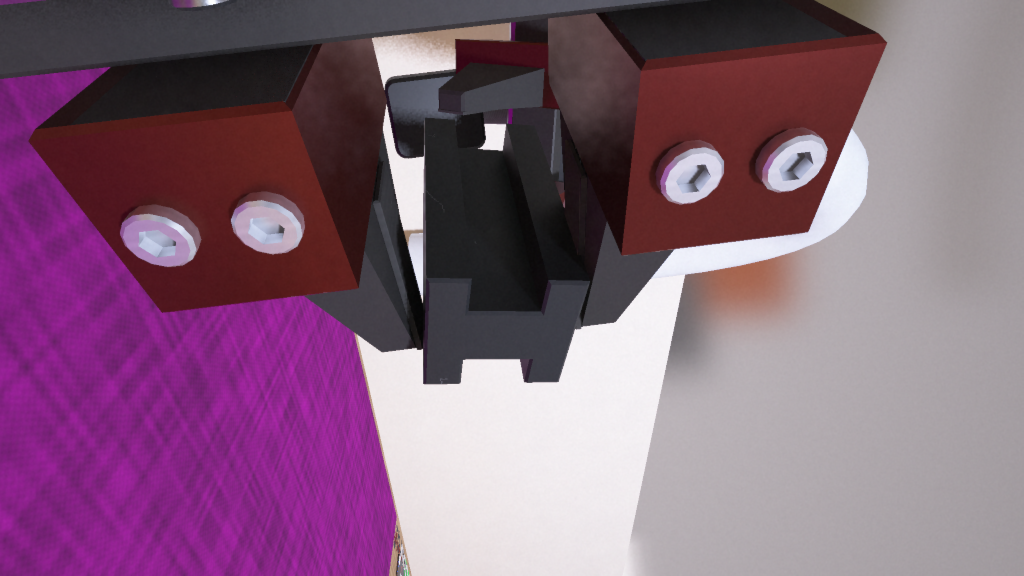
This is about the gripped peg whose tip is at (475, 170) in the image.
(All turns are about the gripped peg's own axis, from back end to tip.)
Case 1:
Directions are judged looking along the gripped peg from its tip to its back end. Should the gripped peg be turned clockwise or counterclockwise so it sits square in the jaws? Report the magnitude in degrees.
11.6° clockwise

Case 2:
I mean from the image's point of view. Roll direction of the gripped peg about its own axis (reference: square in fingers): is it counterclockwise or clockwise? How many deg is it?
11.6° clockwise

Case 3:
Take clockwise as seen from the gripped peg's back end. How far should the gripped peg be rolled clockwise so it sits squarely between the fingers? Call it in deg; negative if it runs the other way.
-11.6

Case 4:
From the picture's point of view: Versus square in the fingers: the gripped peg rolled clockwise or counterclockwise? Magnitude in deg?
11.6° clockwise
